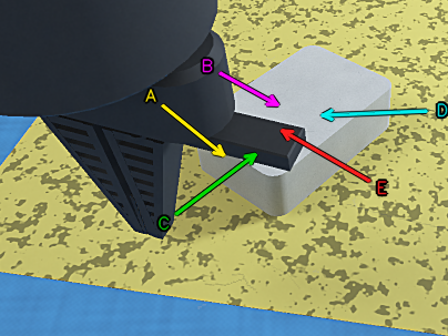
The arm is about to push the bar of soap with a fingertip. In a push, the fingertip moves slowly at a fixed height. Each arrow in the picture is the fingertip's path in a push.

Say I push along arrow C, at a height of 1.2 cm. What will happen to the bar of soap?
It slides along with almost no turn.
